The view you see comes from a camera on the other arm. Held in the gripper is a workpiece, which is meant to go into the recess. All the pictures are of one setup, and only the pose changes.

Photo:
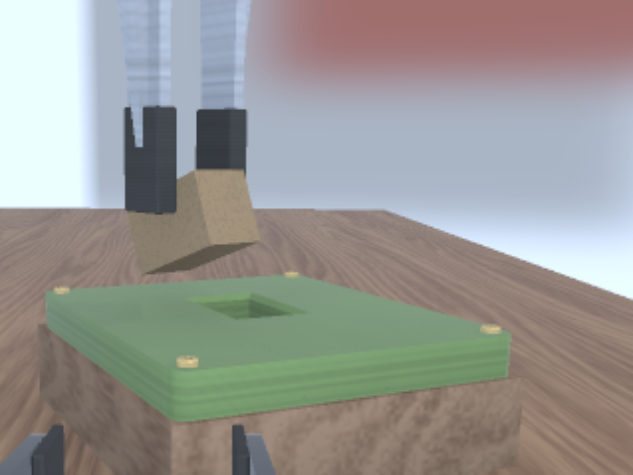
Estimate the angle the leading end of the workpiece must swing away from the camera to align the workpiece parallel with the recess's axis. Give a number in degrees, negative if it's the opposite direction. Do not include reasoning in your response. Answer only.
16

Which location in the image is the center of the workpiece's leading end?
(199, 258)

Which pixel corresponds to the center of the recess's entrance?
(244, 304)

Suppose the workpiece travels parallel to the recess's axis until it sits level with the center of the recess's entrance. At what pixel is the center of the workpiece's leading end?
(199, 313)

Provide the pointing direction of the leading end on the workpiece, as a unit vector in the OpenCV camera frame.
[0.22, 0.97, -0.07]

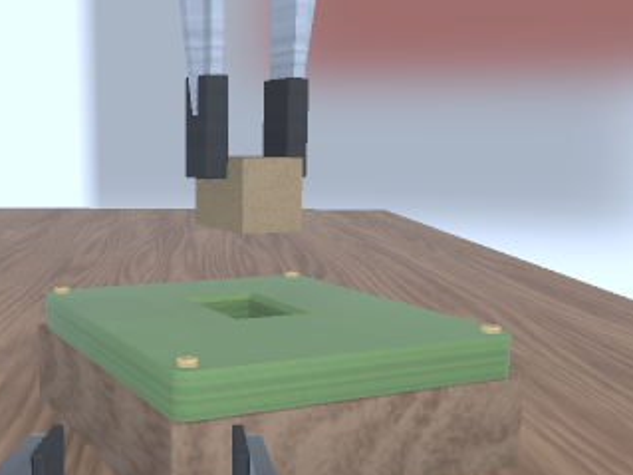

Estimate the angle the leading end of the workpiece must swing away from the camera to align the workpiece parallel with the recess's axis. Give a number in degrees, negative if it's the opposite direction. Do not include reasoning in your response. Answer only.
0

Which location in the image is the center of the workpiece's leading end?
(245, 227)

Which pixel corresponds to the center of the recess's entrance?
(244, 304)

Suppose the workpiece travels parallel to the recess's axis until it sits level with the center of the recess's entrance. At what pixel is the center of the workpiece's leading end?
(244, 304)

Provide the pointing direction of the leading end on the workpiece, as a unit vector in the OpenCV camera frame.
[0.00, 0.98, 0.22]
